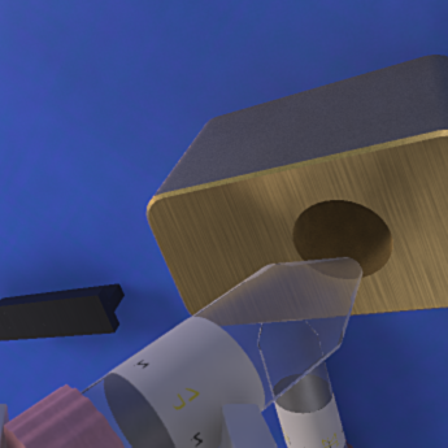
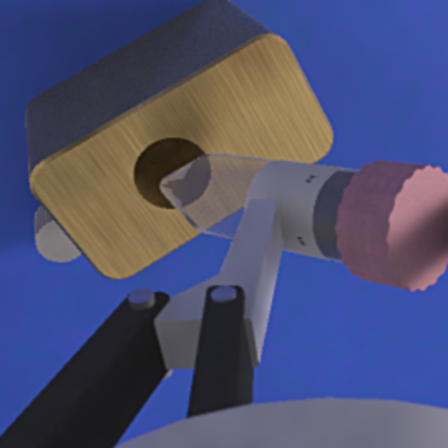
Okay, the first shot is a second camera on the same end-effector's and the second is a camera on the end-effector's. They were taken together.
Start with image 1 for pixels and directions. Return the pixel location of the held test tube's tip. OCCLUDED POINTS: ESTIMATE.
[351, 267]

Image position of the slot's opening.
[340, 240]

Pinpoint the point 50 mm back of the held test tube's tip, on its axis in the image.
[196, 383]

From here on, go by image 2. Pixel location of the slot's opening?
[173, 173]

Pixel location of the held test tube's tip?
[168, 185]

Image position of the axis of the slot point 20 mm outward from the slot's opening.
[185, 199]

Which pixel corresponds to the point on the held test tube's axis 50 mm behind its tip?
[297, 207]

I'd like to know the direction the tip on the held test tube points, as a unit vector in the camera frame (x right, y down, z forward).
[-0.79, -0.14, 0.59]

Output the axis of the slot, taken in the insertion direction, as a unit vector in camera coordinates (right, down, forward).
[-0.40, -0.41, 0.82]

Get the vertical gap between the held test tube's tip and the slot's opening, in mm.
10.3 mm

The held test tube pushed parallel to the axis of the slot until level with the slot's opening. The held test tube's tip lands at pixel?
[162, 172]

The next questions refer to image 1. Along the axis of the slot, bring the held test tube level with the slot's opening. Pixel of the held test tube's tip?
[353, 245]

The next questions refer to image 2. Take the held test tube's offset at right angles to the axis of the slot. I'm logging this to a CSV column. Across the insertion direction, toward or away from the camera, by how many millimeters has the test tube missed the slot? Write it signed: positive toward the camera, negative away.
1.6

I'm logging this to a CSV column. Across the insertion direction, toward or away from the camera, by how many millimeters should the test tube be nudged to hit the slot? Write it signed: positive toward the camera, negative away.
-1.6

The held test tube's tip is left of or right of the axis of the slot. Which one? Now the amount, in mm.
left, 2.6 mm

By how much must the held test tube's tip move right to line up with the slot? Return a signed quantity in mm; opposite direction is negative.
+2.6

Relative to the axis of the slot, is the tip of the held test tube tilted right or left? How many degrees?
left, 31°

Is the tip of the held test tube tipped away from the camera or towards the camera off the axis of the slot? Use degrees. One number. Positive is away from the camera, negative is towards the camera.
0

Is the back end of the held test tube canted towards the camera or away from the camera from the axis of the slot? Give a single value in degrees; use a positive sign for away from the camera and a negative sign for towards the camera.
0

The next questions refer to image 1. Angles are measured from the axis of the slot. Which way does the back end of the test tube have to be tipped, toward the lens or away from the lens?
Toward the lens

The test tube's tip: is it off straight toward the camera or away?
Toward, by 8°.

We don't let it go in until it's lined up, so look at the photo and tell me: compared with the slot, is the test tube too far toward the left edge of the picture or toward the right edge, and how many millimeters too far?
Toward the right edge, 2.9 mm
